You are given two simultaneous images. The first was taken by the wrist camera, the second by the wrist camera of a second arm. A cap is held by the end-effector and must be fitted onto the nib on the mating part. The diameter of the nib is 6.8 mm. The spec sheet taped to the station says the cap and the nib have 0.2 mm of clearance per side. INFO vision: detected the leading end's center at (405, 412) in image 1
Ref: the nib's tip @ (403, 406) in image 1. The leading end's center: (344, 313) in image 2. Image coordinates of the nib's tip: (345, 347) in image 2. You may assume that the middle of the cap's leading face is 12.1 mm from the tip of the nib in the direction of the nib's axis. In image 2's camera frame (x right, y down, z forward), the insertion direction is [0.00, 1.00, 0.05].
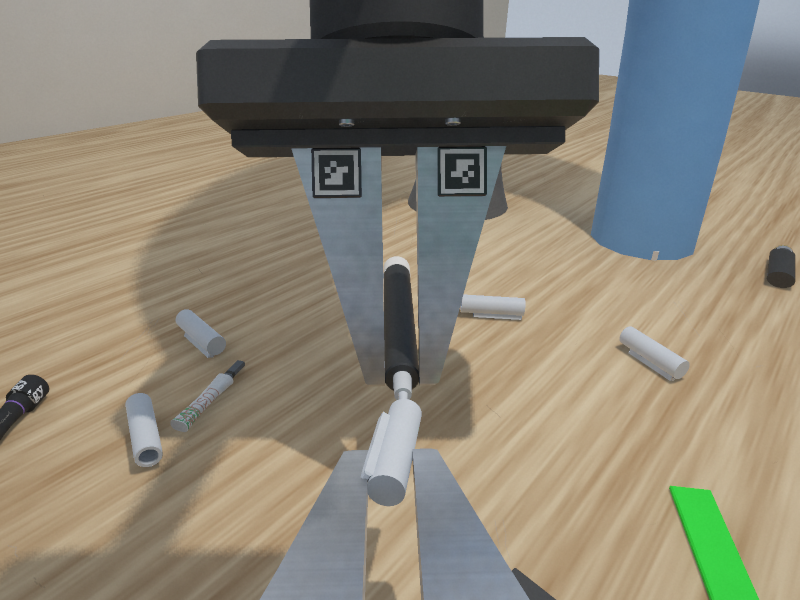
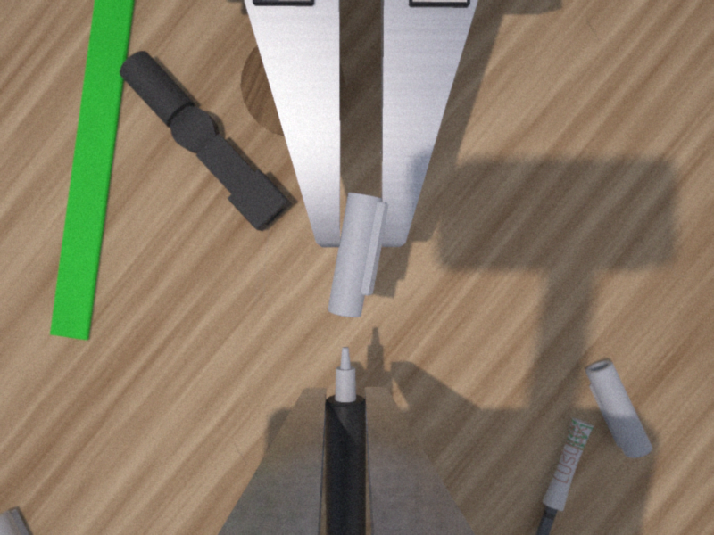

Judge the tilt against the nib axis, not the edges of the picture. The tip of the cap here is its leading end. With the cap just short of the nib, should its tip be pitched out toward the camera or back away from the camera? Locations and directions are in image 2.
Out toward the camera
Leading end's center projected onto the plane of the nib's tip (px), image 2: (344, 352)
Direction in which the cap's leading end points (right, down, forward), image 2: [-0.18, 0.98, 0.10]
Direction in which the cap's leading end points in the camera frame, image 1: [0.15, -0.40, 0.90]
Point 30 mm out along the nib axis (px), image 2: (345, 254)
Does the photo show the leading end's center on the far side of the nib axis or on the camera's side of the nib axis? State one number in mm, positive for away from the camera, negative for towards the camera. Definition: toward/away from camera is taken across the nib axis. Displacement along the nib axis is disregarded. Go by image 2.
-7.0
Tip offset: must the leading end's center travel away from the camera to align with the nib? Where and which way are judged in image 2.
Yes
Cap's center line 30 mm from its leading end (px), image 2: (361, 216)
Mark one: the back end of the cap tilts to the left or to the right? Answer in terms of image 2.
right
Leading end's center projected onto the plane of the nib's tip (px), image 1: (404, 389)
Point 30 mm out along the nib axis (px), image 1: (406, 468)
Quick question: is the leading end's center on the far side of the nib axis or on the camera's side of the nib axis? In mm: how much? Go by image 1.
Camera's side, 7.0 mm
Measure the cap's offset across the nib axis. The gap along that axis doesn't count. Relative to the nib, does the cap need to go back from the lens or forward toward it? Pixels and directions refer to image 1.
Back from the lens, 7.0 mm.
